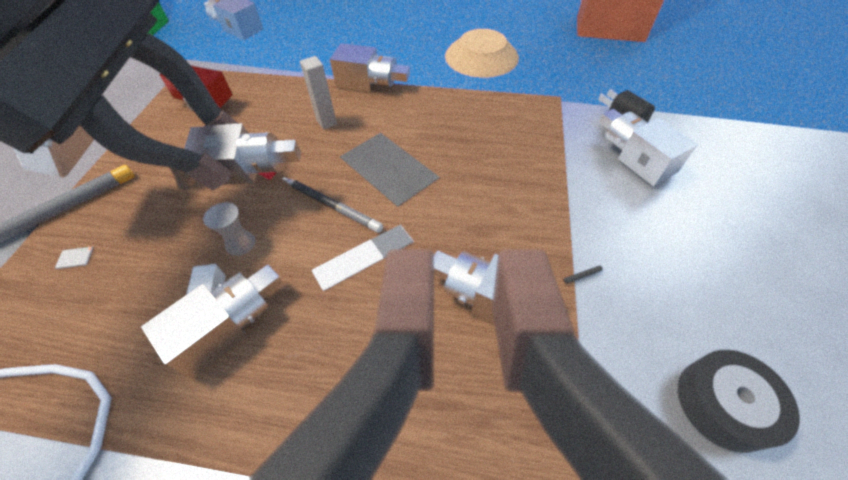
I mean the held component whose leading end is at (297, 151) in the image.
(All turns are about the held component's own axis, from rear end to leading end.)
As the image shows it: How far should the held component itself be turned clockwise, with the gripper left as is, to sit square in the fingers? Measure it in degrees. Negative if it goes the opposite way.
10
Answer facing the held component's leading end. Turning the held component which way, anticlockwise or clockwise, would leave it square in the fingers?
clockwise
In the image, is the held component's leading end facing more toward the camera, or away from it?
toward
